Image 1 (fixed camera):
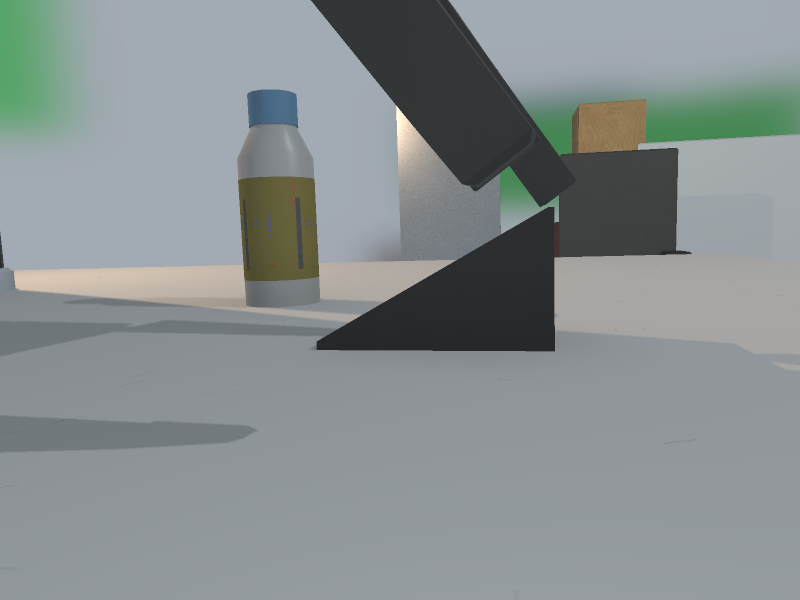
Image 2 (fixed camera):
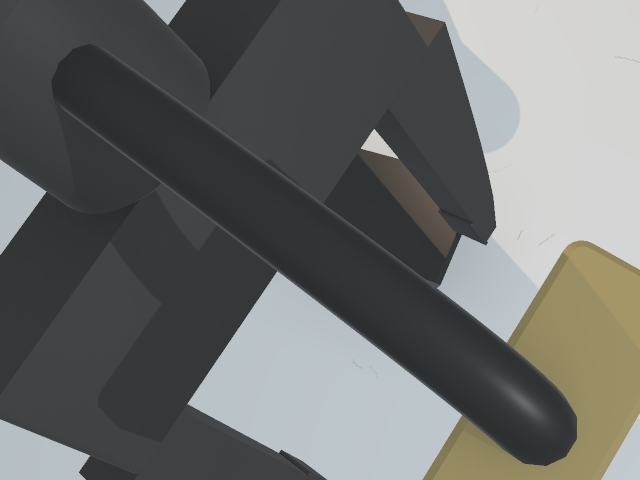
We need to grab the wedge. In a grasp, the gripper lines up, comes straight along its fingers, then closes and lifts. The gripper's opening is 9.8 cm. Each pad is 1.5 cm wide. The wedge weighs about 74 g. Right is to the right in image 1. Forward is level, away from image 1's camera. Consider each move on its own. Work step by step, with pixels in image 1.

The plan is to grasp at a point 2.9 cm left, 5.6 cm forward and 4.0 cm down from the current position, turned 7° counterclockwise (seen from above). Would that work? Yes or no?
Open fingertips: (391, 333) and (445, 295)
Their height above the table: 1.1 cm
Way in: clear.
The fingers overlap it by 1.1 cm from their tips.
Width at the pads: 4.1 cm
Once gripped, the pads press on it head-on.
Weight: about 74 g
Center of mass: (469, 296)
The pads can hold that.
Answer: Yes

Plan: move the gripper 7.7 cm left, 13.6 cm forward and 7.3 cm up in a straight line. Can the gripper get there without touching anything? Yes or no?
Path of the gripper's tip: (540, 184) to (312, 58)
Height above the table: 5.1 cm to 12.4 cm
Nothing is in the way.
Answer: Yes
